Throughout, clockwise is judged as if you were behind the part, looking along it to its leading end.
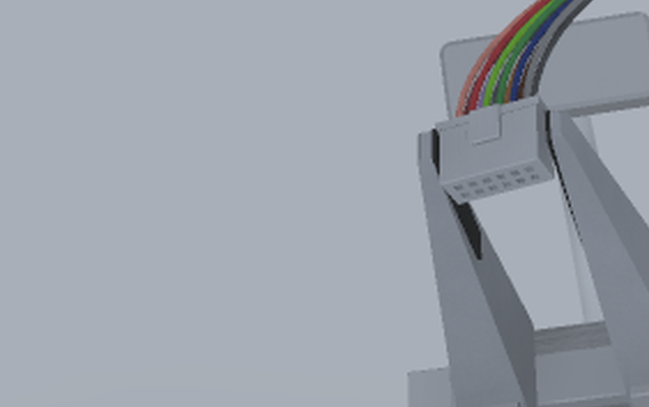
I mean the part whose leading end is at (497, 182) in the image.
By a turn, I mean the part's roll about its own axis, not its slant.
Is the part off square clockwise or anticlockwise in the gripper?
clockwise
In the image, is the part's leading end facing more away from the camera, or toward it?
toward
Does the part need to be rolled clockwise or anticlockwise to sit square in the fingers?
anticlockwise
